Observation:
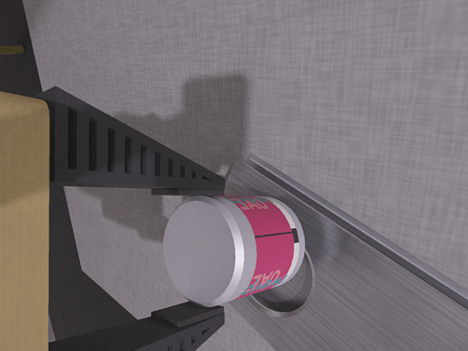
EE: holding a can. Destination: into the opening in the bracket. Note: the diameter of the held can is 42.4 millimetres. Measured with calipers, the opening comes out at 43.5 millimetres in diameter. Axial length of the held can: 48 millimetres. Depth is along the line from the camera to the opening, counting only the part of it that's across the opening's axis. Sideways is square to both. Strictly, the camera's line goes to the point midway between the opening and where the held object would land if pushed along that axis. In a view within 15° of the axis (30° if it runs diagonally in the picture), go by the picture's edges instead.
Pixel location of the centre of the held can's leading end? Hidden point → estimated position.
(266,241)

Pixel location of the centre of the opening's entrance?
(271,271)

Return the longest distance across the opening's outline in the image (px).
88 px

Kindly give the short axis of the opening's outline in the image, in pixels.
69 px

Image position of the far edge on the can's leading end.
(236,253)

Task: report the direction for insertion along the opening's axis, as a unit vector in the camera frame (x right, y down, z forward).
[0.68, -0.09, 0.73]

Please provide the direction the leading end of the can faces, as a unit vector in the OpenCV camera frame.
[0.68, 0.01, 0.73]

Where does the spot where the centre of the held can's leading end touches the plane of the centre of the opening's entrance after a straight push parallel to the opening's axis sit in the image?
(277,237)

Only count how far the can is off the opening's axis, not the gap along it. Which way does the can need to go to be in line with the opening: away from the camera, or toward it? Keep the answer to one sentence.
It needs to go away from the camera.

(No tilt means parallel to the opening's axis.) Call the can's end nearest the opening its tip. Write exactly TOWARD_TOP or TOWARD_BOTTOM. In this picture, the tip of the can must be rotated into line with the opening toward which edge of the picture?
TOWARD_TOP

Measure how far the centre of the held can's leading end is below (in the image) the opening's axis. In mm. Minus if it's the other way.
-14
